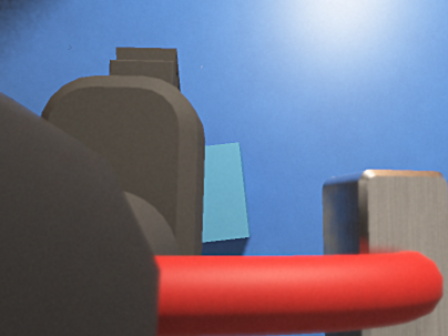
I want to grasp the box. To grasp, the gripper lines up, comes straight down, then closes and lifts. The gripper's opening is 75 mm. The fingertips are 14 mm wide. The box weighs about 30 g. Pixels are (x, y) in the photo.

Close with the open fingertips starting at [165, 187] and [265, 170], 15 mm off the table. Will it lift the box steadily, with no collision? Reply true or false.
true
